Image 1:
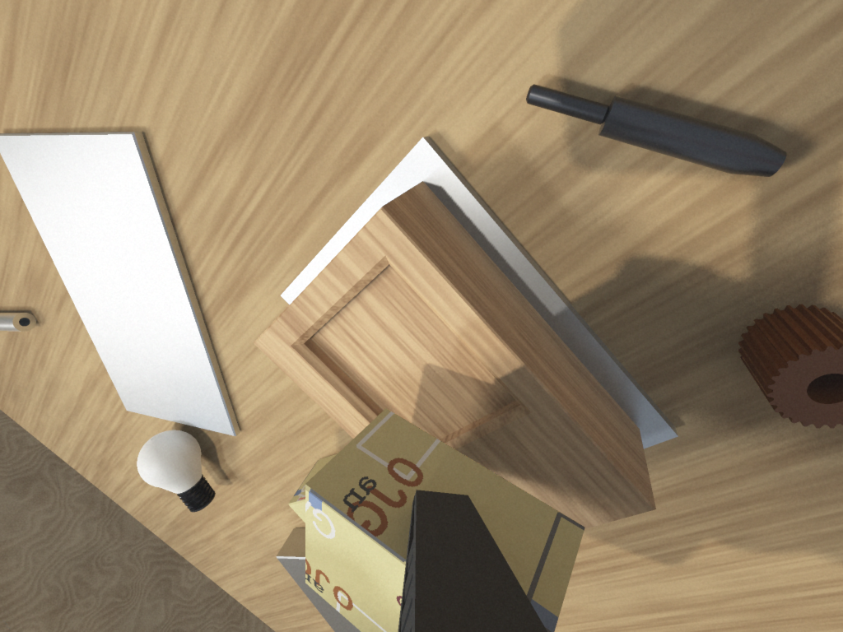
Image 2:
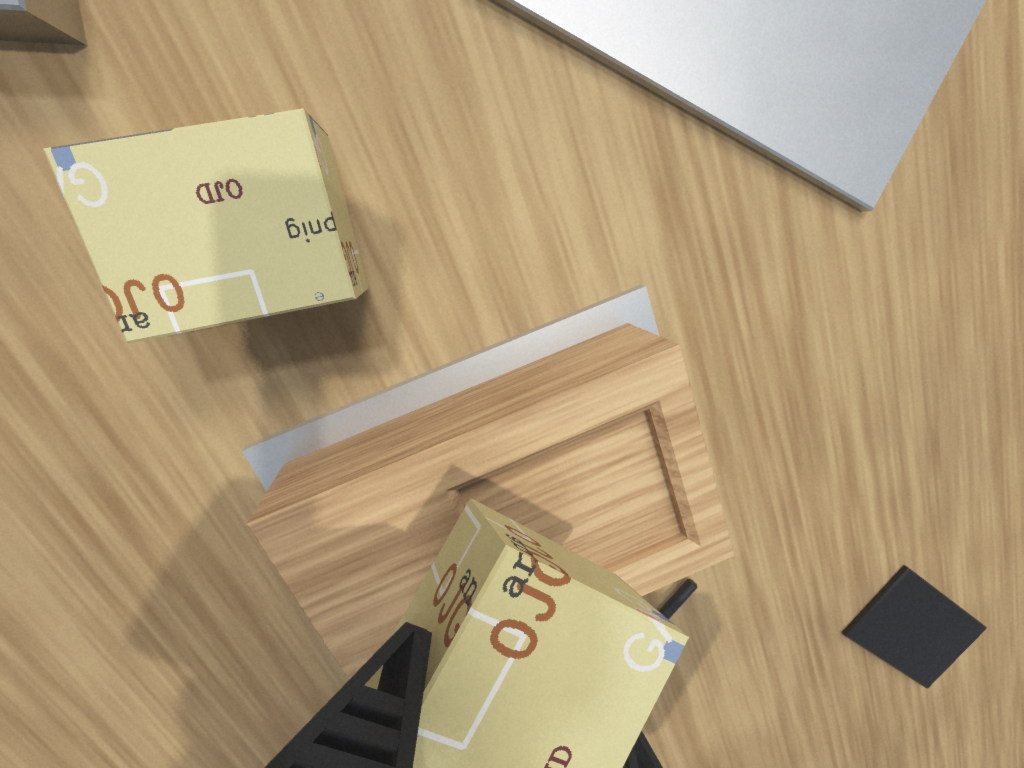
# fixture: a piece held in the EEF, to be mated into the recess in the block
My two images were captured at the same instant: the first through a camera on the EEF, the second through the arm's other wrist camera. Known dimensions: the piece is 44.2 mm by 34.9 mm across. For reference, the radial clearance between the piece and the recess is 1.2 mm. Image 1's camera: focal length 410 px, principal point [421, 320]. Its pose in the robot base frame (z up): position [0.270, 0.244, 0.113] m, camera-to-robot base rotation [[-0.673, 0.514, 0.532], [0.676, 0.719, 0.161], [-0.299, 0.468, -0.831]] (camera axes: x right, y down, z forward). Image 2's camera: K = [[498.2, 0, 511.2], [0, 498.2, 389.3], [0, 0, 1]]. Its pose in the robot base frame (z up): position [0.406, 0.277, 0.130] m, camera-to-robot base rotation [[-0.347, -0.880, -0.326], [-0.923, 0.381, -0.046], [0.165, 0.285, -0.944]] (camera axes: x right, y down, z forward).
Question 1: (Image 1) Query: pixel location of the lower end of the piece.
[458, 510]

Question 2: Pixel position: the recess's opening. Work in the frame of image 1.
[403, 377]

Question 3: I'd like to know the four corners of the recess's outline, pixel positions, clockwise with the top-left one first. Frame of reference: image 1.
[299, 347], [386, 267], [519, 410], [416, 461]

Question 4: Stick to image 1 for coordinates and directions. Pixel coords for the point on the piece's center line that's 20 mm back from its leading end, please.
[409, 590]

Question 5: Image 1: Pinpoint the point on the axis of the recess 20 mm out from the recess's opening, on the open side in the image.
[372, 431]

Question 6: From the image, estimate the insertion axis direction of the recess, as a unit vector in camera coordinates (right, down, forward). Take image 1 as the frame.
[0.30, -0.47, 0.83]

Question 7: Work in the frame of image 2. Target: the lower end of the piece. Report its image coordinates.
[488, 640]

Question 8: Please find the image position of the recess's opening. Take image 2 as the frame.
[581, 520]

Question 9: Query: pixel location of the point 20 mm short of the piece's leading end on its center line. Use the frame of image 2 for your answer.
[520, 712]

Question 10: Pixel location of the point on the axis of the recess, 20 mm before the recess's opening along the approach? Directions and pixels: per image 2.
[612, 576]

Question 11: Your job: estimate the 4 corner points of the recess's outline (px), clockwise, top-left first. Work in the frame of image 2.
[456, 494], [653, 411], [692, 543], [516, 620]

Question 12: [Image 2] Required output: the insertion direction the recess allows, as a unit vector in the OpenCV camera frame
[-0.16, -0.28, 0.94]

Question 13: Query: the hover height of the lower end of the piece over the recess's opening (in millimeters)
21 mm

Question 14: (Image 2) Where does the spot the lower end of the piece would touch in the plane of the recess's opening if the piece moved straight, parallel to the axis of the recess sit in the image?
[477, 572]

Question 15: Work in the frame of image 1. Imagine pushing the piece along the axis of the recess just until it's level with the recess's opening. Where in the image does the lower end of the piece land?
[476, 444]

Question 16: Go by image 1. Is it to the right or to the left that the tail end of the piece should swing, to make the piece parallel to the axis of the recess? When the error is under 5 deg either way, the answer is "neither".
right

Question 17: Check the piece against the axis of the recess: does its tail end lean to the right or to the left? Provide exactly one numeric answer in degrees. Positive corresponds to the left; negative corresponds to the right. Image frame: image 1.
+14

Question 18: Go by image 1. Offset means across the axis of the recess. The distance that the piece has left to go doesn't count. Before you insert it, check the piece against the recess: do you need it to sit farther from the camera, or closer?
Closer

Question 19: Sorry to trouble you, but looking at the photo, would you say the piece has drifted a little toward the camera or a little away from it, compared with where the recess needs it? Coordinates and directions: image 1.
away

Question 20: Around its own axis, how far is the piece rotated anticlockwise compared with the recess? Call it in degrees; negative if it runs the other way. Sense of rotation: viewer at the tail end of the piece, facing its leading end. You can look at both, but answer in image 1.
+35
